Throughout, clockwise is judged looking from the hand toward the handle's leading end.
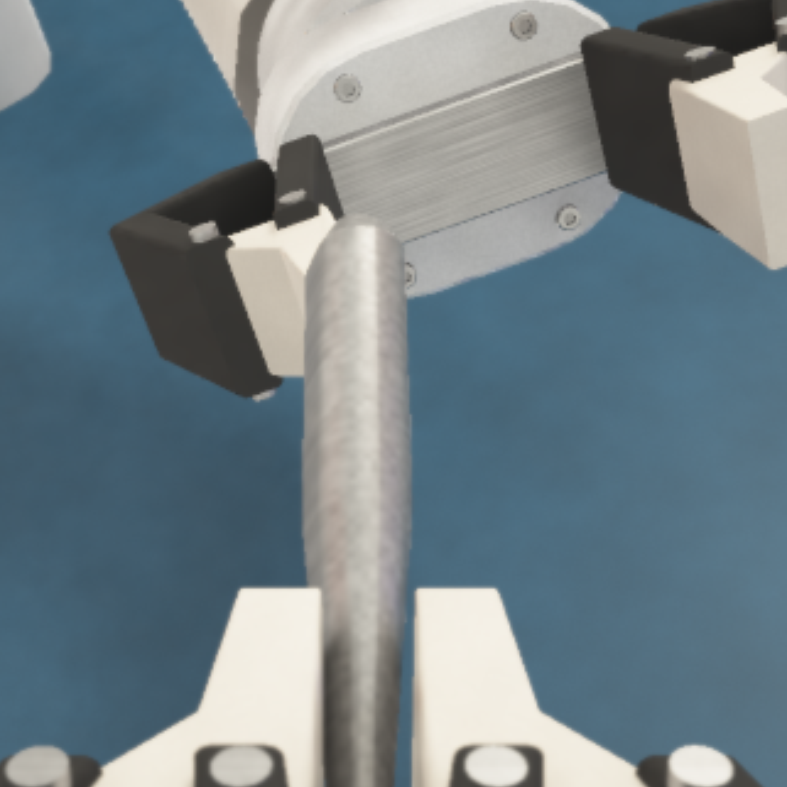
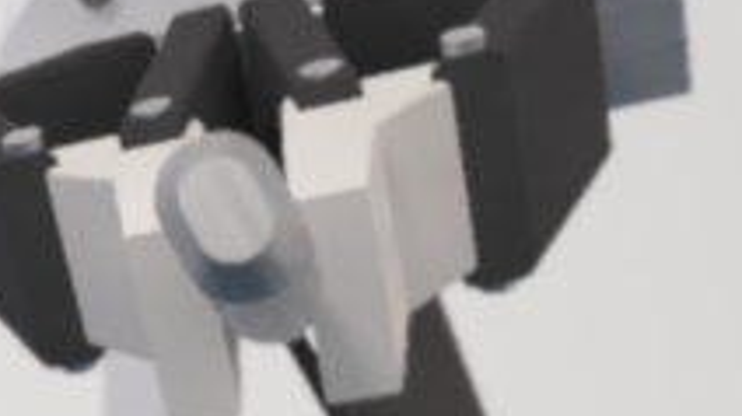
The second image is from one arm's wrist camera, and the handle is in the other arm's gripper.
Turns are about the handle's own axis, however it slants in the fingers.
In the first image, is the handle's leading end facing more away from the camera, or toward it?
Away
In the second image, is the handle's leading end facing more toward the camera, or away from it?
Toward
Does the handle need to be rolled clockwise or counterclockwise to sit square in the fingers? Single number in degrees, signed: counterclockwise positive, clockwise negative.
+19
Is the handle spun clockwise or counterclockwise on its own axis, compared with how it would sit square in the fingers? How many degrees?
19° clockwise
